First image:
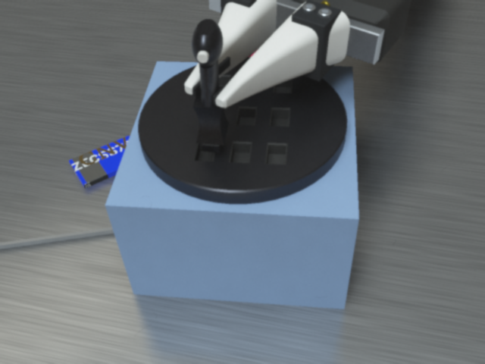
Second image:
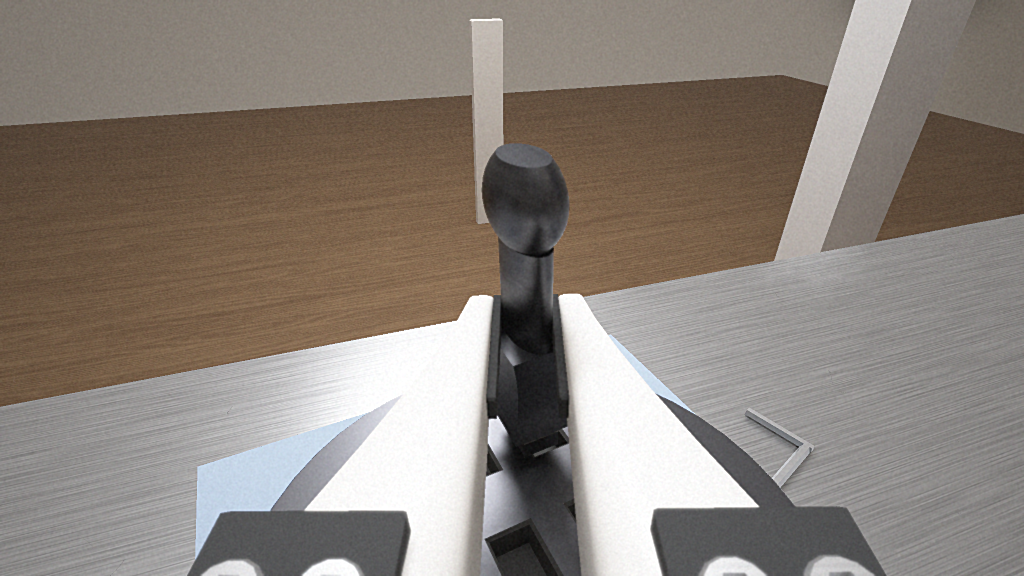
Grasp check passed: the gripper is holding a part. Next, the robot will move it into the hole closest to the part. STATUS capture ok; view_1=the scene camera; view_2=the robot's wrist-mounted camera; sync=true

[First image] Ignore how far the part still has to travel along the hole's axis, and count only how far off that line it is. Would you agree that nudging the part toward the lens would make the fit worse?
No
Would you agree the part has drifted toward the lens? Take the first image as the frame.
No
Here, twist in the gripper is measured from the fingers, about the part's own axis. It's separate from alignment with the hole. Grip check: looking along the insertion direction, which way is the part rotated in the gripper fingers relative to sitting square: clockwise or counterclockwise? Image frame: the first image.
Counterclockwise
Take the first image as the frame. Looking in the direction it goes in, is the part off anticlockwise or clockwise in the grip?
anticlockwise
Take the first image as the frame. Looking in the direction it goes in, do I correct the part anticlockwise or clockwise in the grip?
clockwise
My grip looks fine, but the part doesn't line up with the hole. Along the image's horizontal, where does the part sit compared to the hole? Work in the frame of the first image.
To the right of it.
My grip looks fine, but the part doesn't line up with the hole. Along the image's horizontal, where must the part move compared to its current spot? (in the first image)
To the left of it.
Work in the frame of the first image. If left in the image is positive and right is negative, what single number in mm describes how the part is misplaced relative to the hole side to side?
-4 mm
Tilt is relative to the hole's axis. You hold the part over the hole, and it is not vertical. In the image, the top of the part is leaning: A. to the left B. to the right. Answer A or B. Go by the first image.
B
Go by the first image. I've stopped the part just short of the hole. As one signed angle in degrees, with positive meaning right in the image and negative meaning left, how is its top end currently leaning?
2.0°
